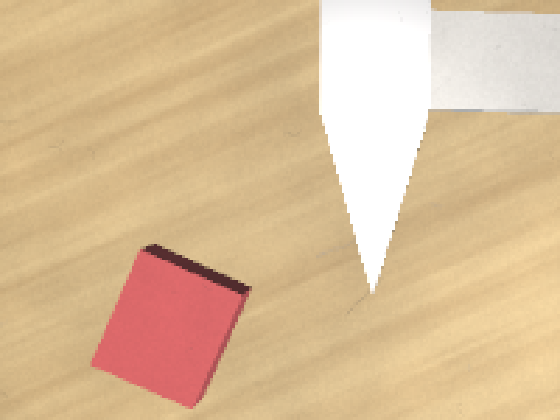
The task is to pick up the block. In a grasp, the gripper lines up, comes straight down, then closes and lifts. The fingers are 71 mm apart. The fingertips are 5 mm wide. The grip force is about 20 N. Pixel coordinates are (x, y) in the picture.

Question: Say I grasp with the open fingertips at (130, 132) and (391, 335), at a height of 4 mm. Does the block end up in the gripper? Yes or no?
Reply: No
